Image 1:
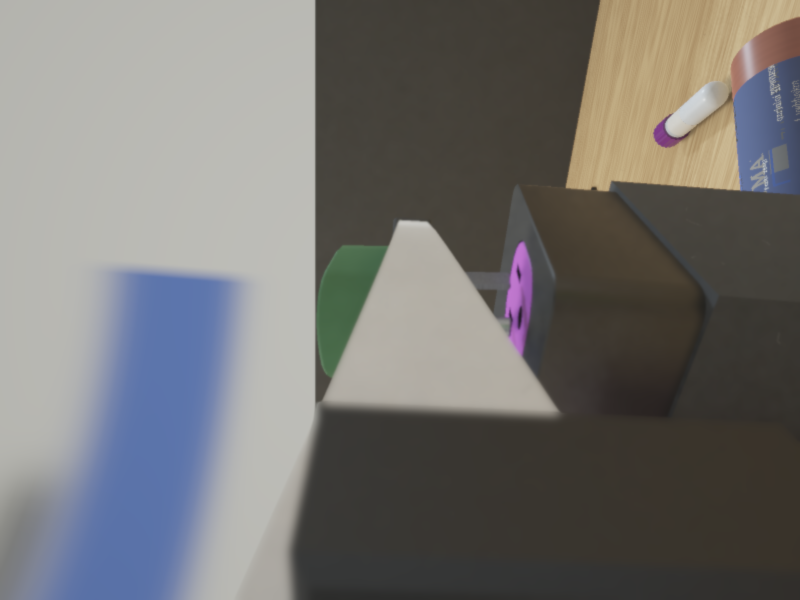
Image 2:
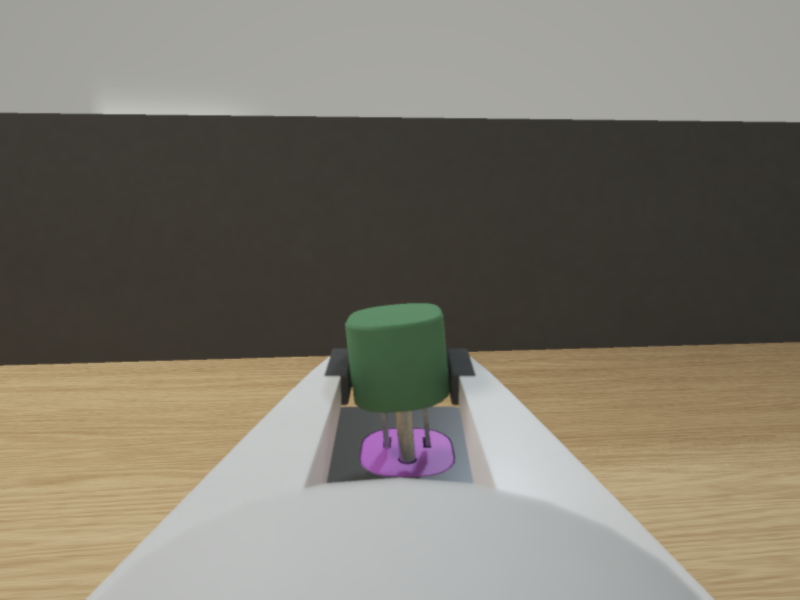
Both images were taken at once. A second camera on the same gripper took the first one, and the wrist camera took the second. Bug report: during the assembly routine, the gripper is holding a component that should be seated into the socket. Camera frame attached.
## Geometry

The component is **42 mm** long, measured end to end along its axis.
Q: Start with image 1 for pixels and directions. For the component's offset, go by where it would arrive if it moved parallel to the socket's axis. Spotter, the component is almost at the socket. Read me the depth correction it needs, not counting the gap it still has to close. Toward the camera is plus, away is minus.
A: -4.4 mm
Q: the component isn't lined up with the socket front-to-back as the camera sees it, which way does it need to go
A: back, away from the camera
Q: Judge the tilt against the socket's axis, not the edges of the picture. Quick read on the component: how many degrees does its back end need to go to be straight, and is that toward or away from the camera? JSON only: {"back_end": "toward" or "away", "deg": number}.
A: {"back_end": "toward", "deg": 6}
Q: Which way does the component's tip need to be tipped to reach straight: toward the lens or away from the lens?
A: Away from the lens, by 6°.
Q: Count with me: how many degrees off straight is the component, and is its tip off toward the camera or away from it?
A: 6 degrees, toward the camera.
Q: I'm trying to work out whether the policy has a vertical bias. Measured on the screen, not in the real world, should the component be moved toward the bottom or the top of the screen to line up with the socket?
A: Top
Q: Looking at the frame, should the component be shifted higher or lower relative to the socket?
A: Higher
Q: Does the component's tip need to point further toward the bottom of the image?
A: Yes
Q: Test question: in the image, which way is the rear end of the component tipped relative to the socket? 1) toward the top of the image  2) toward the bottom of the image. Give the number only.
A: 2
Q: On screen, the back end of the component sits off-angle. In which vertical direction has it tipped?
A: Down
